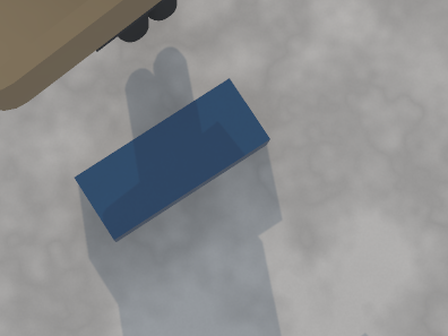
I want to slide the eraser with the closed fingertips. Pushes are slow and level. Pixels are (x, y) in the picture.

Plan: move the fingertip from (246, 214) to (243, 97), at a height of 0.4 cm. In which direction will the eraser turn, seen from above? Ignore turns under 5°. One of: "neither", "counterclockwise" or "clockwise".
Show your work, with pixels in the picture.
In the picture, it goes mostly up.
The center of mass is at (172, 160).
The push's line passes right of the center of mass.
Pushing up, right of the center of mass, turns it counterclockwise.
Answer: counterclockwise
